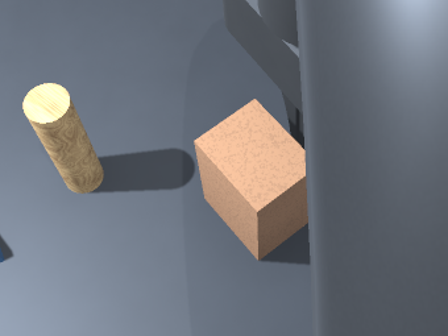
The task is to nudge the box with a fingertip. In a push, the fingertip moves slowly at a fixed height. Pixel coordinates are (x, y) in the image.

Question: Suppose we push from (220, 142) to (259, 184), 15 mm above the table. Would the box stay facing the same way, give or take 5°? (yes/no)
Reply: no
